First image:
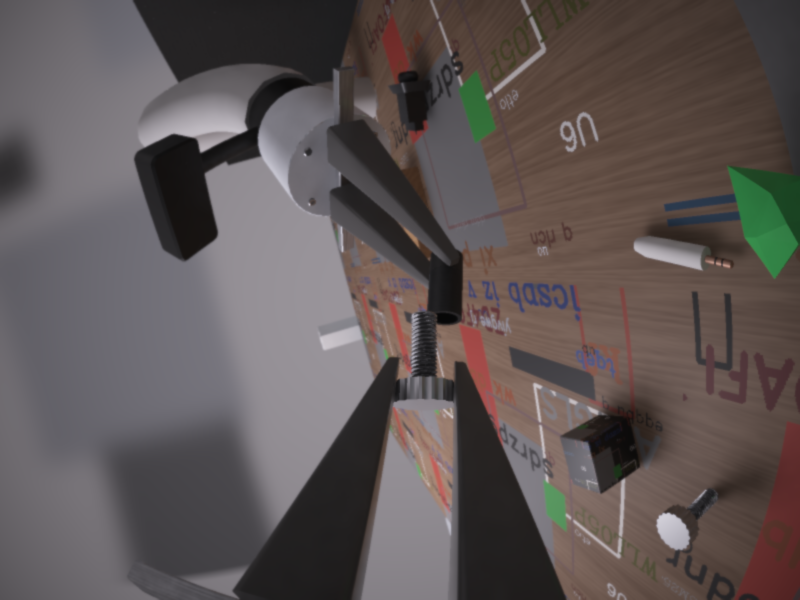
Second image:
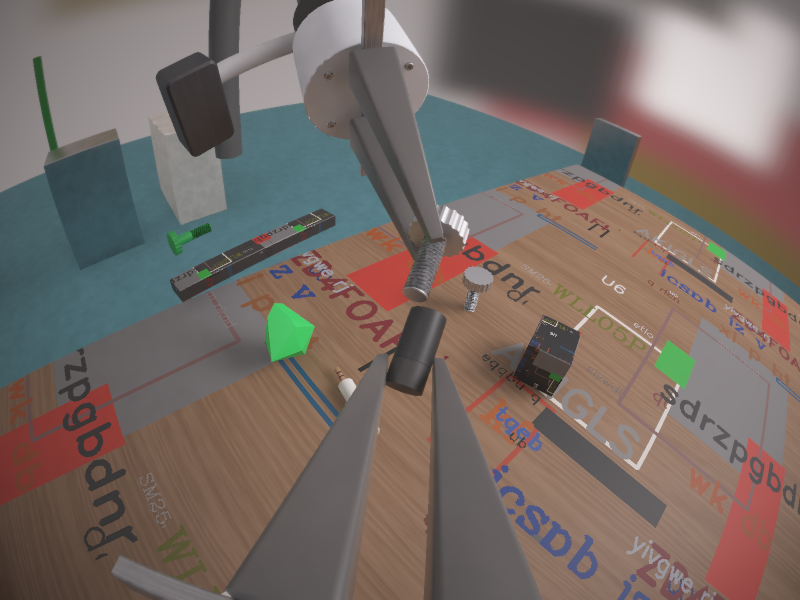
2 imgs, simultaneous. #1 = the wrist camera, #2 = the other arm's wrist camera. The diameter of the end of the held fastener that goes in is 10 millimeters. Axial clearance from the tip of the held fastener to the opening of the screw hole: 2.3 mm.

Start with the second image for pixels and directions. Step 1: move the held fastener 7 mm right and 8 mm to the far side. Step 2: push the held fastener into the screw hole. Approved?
No. Swing the held fastener's back end 4° to the near side, pivoting on its tip. Then make that move, and push it straight in.
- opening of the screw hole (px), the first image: (444, 318)
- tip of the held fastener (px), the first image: (424, 315)
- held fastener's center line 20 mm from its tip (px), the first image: (424, 364)
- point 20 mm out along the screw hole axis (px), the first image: (441, 365)
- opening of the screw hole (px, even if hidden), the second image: (428, 315)
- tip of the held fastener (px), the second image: (414, 295)
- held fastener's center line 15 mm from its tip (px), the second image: (426, 263)
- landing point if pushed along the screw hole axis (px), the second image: (412, 301)
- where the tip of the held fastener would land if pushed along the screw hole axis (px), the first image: (424, 309)

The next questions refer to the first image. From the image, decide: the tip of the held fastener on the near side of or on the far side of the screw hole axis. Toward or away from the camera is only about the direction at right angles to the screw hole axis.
near side

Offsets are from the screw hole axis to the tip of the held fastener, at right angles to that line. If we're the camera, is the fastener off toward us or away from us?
toward us
